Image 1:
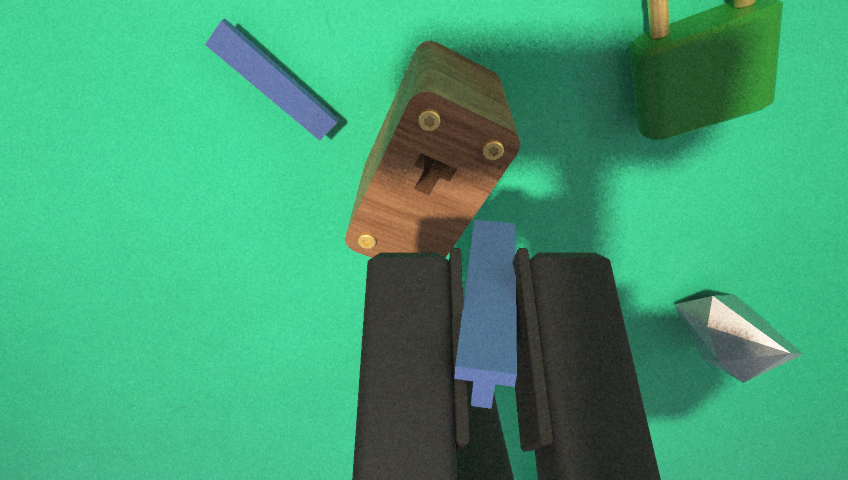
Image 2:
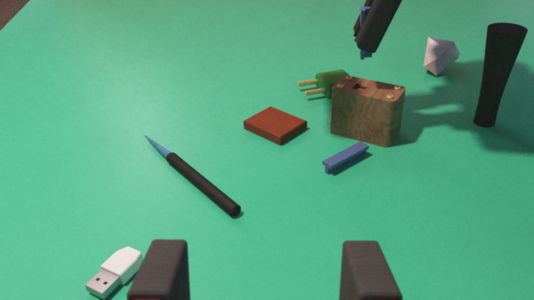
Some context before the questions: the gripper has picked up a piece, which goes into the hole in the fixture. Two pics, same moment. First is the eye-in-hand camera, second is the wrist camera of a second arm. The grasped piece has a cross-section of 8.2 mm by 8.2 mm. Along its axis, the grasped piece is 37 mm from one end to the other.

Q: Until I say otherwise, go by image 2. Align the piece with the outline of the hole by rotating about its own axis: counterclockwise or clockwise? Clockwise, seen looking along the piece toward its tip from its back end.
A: Clockwise
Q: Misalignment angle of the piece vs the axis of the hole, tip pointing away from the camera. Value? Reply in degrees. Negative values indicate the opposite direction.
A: +8
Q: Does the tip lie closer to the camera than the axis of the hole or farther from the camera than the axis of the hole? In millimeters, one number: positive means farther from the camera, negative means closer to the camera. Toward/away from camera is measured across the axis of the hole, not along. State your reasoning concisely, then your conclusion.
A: Image 2: tip at [365, 56], hole at [360, 87]
Image 1: tip at [492, 238], hole at [430, 177]
Let g be the gap along the axis, d the offset away from image 2's camera, and s the offset to the right in image 2
s ≈ 2.1 mm
In image 2 it looks 22.1 mm out along the axis: 0.9 g + 0.43 d = 22.1
In image 1 it looks 13.3 mm across the axis (right is positive): 1.0 d - 0.09 s = 13.3
Solving: g = 18.1 mm, d = 13.5 mm
=> +13.5
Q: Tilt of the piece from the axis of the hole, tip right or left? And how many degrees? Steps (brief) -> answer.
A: Tip at [365, 56]
30 mm back along its center line: [366, 17]
If it were straight, that would be at [369, 15]
The difference has a component of 2.3 px left
At about 1.49 px/mm, that's 2.3 / 1.49 = 1.5 mm
Its back end leans asin(1.5 / 30) = 3° that way, so its tip points right
=> Right, 3°
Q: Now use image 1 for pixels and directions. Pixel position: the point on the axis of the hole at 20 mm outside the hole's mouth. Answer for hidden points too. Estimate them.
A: [428, 229]
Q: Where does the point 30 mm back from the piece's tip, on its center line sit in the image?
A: [485, 350]
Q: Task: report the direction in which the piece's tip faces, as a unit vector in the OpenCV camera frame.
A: [0.16, -0.57, 0.81]
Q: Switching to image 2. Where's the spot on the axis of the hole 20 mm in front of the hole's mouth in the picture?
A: [362, 61]
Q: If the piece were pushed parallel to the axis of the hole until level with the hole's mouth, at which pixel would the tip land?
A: [364, 79]
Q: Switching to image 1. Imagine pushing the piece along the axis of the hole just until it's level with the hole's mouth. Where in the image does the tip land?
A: [485, 190]
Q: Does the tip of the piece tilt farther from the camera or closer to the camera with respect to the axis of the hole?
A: Farther
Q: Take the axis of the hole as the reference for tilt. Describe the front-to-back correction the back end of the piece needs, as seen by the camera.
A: Leaning away from the camera
